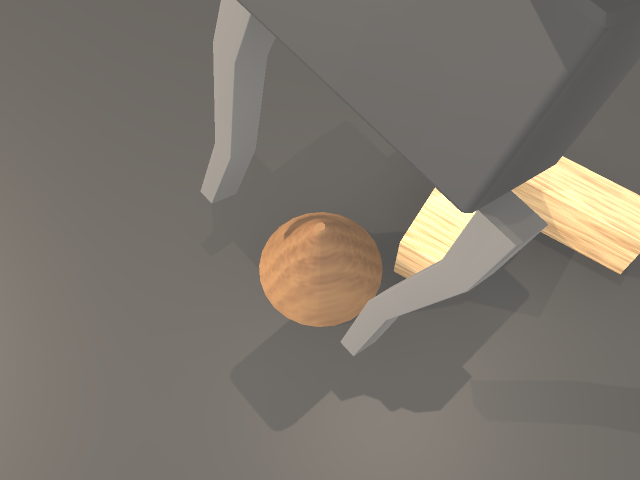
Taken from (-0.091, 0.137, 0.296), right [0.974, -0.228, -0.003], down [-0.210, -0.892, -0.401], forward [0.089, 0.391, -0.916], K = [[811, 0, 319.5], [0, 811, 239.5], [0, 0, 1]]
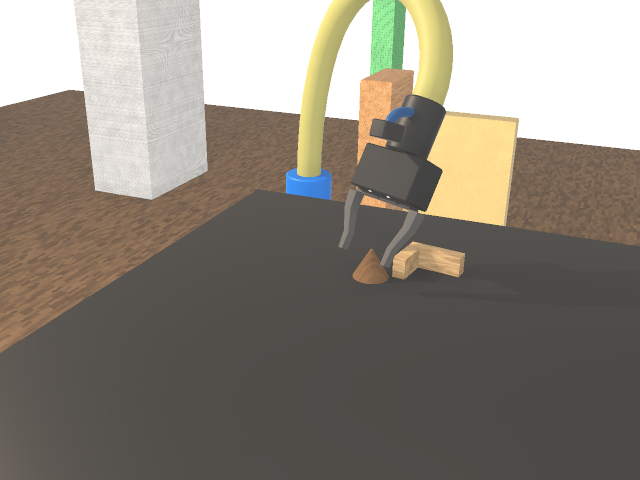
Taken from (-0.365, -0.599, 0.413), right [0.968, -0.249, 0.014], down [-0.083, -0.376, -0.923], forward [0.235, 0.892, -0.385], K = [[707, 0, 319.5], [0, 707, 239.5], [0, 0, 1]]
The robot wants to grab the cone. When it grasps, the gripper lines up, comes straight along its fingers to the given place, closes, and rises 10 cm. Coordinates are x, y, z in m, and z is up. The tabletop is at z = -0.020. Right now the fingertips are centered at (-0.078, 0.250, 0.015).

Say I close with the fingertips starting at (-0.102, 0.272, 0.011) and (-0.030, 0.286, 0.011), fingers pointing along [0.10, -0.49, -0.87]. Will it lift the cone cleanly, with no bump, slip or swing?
No.
